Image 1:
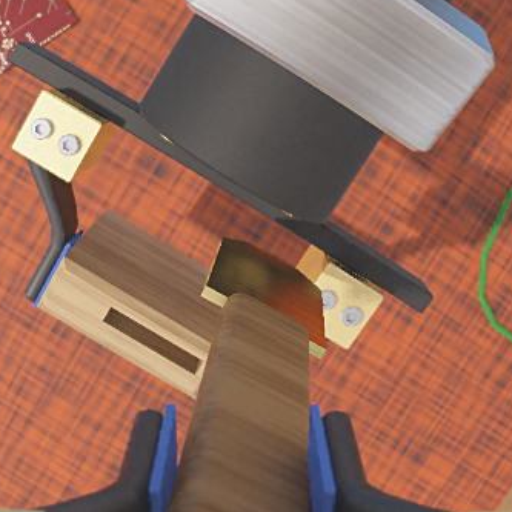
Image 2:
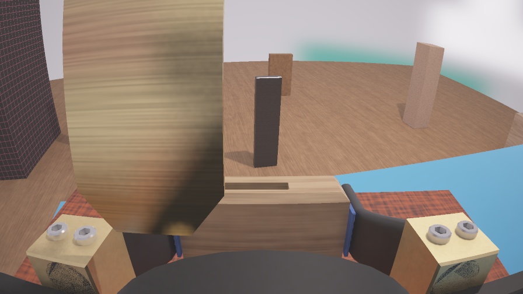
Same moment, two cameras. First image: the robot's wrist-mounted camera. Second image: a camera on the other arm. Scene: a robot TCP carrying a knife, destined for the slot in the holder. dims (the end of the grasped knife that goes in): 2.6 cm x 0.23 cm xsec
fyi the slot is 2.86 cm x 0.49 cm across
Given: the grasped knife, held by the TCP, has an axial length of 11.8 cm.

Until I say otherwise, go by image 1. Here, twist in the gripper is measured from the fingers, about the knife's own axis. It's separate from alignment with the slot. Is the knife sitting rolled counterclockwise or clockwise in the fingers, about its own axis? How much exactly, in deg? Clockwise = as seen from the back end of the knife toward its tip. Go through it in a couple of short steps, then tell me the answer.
Across its tip, its midline runs from [246, 244] to [297, 271]
Square in the fingers, that would run from [242, 257] to [301, 258]
So it's rolled about 28° clockwise
Answer: clockwise, 28°
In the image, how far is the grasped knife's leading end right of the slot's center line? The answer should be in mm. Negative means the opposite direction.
+24.5
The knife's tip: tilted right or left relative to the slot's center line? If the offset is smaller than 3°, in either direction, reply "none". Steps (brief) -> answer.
Tip at [271, 257]
50 mm back along its center line: [262, 339]
If it were straight, that would be at [272, 335]
The difference has a component of 8.8 px left
At about 5.56 px/mm, that's 8.8 / 5.56 = 1.6 mm
Its back end leans asin(1.6 / 50) = 2° that way, so its tip points right
Answer: none
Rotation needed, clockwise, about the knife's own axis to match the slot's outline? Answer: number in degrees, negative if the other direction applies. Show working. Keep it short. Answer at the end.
Across its tip, its midline runs from [246, 244] to [297, 271]
Matched to the slot, that would run from [247, 242] to [296, 273]
So it's rolled about 4° counterclockwise
Answer: +4
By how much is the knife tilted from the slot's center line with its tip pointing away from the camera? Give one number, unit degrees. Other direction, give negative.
-1
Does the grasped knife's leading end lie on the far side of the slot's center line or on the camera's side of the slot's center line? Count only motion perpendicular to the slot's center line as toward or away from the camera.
camera's side
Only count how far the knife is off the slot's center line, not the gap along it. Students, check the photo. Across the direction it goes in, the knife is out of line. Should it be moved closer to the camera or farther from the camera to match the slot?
Farther
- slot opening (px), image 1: [153, 341]
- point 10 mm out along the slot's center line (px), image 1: [147, 356]
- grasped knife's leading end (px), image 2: [153, 232]
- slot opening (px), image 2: [240, 186]
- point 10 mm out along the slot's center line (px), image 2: [239, 154]
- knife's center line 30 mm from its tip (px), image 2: [137, 53]
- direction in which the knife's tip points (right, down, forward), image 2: [-0.02, 0.96, 0.27]
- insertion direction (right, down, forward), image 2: [0.00, 0.95, 0.30]
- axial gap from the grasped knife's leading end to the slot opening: 8.5 mm
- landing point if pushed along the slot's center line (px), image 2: [161, 268]
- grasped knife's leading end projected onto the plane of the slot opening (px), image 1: [271, 248]
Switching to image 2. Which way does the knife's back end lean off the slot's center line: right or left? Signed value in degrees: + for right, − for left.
+2
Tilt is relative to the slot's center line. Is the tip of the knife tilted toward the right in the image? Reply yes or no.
no
